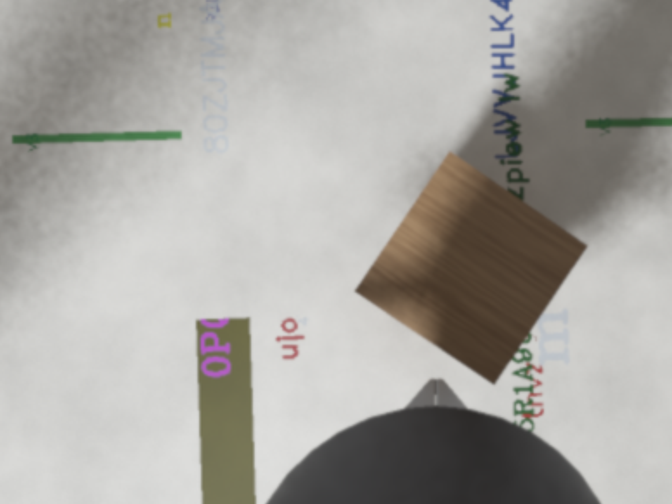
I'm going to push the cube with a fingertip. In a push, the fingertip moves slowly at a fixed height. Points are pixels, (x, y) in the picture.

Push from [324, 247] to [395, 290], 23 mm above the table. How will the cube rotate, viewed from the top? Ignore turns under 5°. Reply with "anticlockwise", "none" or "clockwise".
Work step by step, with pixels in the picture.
In the picture, it goes mostly right.
The center of mass is at [466, 259].
The push's line passes below the center of mass.
Pushing right, below the center of mass, turns it counterclockwise.
Answer: anticlockwise
